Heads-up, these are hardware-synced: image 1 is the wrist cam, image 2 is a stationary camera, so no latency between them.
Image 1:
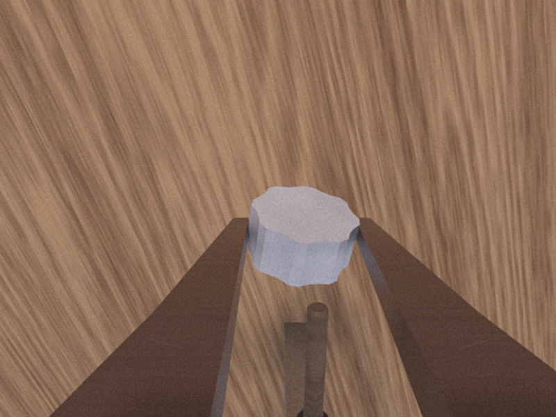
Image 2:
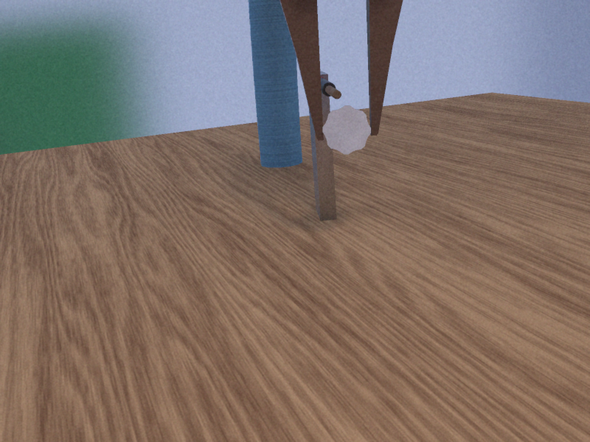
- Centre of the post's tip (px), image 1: (317, 307)
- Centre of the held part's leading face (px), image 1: (297, 253)
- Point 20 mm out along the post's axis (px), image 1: (320, 245)
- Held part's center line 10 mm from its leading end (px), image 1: (302, 228)
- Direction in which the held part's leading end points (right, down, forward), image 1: [-0.15, 0.85, 0.51]
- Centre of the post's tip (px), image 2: (337, 94)
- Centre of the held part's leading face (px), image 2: (346, 128)
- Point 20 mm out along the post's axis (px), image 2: (341, 97)
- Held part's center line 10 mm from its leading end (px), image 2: (346, 129)
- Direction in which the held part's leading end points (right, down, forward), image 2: [0.07, -0.18, 0.98]
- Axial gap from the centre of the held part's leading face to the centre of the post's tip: 3.2 mm
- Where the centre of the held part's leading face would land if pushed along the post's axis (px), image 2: (346, 128)
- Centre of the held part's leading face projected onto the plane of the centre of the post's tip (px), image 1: (296, 261)

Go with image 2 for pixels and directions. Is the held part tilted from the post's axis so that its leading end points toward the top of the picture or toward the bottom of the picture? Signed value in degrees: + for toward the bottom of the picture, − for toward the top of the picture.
5.5

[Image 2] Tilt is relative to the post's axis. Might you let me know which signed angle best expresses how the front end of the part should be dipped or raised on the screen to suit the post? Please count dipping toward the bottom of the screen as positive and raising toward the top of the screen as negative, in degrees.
-5.5°

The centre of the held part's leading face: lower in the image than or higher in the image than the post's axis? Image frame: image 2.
Lower

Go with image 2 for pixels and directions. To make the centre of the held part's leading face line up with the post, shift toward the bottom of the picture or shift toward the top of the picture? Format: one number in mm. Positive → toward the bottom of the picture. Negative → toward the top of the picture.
-24.3

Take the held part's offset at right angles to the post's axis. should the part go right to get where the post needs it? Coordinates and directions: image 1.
yes

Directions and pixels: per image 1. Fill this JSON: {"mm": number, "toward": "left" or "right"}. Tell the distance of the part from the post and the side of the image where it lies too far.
{"mm": 6.8, "toward": "left"}
